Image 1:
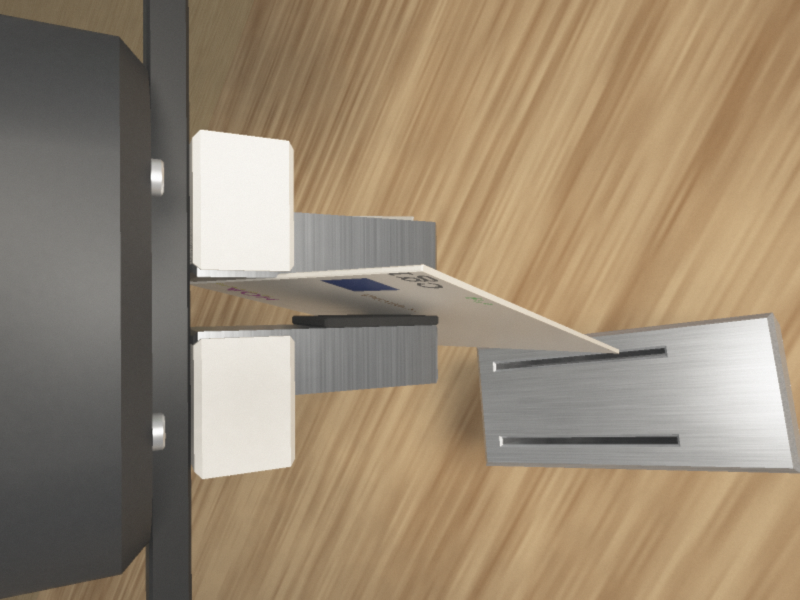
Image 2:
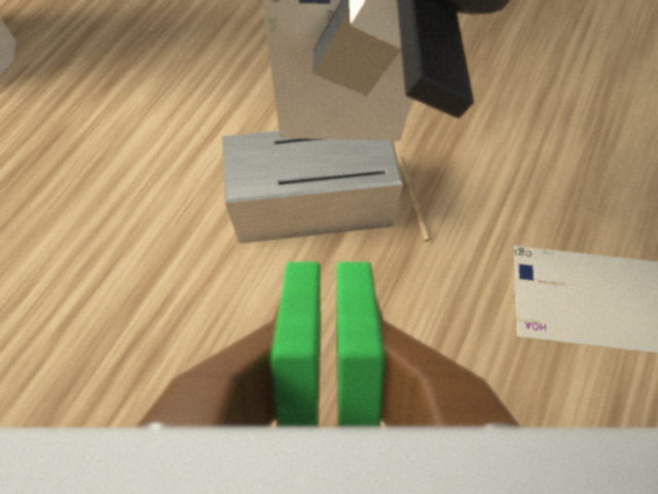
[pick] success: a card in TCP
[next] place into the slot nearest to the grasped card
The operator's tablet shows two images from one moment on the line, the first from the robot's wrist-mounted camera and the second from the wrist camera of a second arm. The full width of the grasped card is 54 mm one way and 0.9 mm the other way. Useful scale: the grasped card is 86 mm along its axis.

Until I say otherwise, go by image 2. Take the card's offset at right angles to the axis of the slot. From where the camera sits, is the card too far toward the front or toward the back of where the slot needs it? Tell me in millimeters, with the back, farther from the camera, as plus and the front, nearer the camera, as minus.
-2.4 mm
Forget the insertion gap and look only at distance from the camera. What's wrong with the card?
Too close to the camera.
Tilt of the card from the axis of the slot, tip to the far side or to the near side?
far side
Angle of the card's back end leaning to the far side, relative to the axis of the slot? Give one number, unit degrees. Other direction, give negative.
-5
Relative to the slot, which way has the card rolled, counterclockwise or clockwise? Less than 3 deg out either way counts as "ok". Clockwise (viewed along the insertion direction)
clockwise
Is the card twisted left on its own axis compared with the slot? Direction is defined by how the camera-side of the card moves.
yes
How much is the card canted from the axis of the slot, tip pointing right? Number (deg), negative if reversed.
-1
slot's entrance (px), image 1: (572, 359)
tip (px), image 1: (518, 347)
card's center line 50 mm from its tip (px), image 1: (414, 316)
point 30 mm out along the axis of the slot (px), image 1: (535, 357)
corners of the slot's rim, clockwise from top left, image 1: (495, 363), (663, 347), (664, 355), (495, 369)
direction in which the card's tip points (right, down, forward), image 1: [0.60, 0.20, 0.77]
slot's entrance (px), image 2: (332, 176)
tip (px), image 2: (340, 138)
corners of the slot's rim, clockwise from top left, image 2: (278, 180), (385, 169), (386, 173), (279, 184)
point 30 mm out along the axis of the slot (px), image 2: (333, 140)
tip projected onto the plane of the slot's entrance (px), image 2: (338, 180)
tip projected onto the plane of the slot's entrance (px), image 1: (562, 351)
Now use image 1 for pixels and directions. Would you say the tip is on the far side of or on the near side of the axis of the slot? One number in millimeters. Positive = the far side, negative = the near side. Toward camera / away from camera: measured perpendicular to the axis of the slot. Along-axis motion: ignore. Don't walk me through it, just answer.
+3.3
